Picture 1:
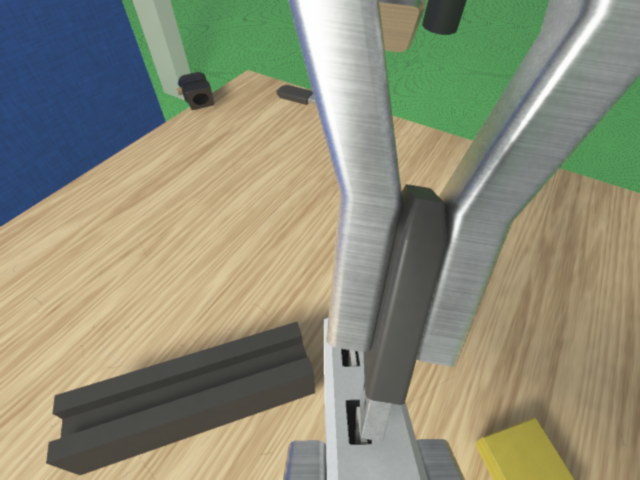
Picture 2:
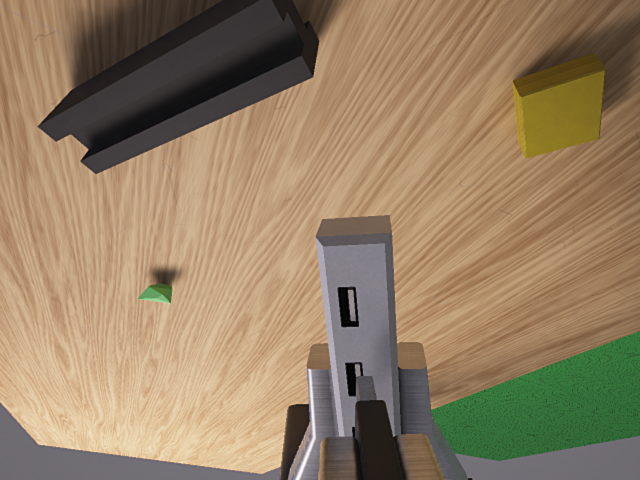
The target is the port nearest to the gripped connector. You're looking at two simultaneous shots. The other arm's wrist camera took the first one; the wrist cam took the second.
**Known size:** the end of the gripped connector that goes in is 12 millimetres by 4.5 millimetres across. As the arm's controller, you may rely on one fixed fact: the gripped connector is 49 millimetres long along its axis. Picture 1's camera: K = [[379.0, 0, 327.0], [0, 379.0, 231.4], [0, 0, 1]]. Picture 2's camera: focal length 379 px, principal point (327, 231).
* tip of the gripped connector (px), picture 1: (370, 417)
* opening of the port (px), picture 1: (357, 420)
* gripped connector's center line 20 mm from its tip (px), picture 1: (389, 337)
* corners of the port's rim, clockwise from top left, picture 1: (345, 399), (365, 399), (372, 444), (348, 444)
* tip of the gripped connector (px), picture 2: (363, 392)
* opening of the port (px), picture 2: (355, 379)
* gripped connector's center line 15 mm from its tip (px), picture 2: (371, 438)
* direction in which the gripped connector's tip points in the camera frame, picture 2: [-0.03, -0.33, 0.94]
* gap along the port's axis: 0.3 cm
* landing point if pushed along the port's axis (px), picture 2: (364, 385)
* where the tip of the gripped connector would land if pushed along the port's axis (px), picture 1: (369, 427)
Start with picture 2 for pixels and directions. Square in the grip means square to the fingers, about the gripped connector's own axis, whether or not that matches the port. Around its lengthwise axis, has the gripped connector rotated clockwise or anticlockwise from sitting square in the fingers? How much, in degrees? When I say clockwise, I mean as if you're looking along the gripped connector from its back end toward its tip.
0°
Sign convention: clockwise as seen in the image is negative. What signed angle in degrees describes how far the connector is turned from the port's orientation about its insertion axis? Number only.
-5
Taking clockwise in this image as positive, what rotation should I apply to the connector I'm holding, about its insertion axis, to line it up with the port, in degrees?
-5°
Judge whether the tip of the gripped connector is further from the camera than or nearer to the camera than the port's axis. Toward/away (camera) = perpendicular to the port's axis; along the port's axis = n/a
further
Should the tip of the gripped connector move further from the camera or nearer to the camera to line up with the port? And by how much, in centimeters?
0.2 cm nearer
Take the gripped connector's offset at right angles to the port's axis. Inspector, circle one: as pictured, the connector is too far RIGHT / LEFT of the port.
Right
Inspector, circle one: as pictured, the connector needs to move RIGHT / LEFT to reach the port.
Left
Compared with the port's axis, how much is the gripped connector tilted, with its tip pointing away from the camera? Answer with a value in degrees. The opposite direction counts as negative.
1
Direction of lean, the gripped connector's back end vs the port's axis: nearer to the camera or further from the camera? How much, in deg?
1° nearer
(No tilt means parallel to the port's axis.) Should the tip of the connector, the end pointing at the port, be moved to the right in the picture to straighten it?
Yes
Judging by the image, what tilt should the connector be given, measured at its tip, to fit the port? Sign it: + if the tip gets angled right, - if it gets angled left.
8°
